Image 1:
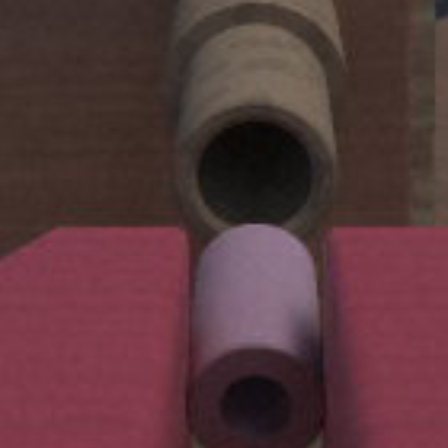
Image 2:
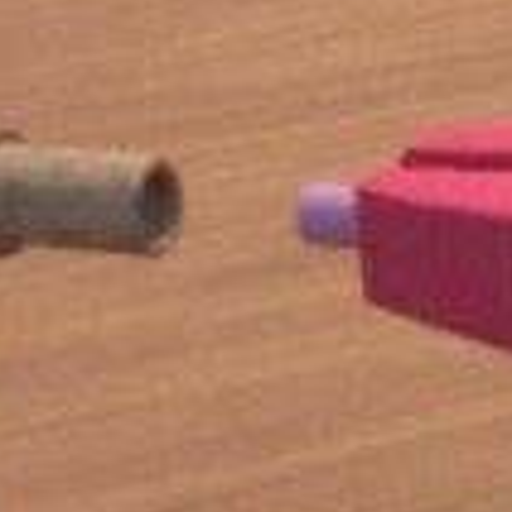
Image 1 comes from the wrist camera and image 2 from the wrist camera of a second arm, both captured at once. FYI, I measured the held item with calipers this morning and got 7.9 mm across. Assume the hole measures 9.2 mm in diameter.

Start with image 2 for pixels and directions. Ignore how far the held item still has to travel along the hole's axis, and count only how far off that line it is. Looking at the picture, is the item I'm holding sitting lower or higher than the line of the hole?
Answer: higher
